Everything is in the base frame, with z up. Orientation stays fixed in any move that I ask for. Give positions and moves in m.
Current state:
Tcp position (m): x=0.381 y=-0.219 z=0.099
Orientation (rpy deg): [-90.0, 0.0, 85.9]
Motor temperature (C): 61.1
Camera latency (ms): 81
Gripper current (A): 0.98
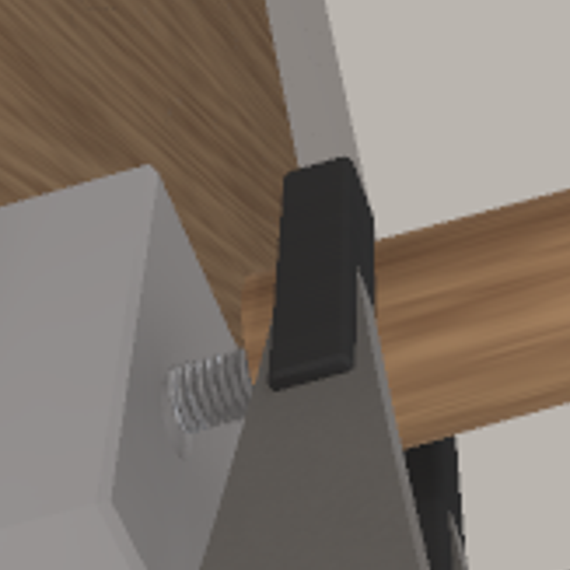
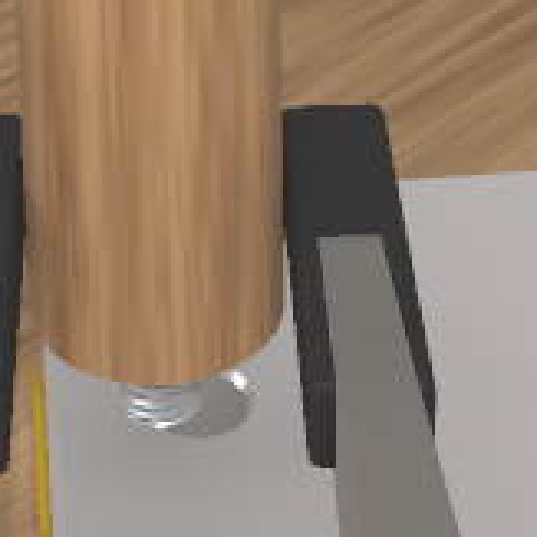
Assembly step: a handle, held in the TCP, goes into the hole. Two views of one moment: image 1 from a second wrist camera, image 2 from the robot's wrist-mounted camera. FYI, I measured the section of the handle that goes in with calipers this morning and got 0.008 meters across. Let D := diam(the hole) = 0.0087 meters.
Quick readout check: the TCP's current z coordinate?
0.099 m
